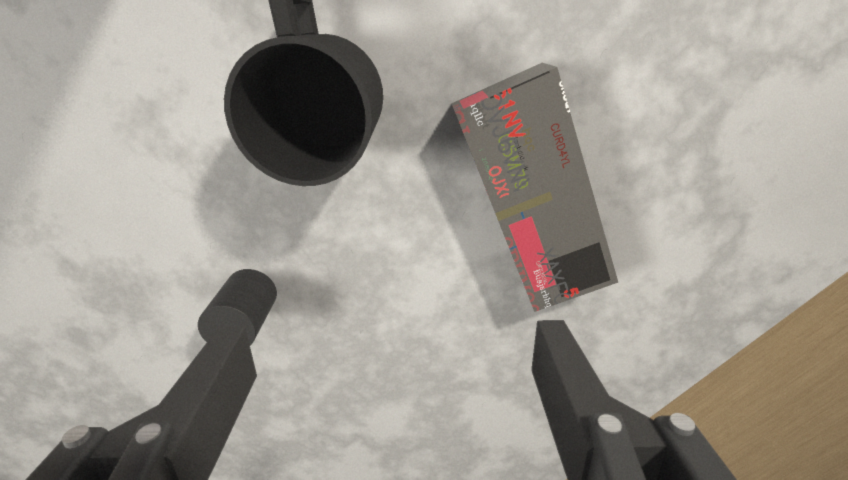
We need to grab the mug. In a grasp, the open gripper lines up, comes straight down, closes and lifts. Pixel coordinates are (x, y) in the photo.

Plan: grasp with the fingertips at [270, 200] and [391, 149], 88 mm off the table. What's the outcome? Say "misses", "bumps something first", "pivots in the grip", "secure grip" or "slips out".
slips out
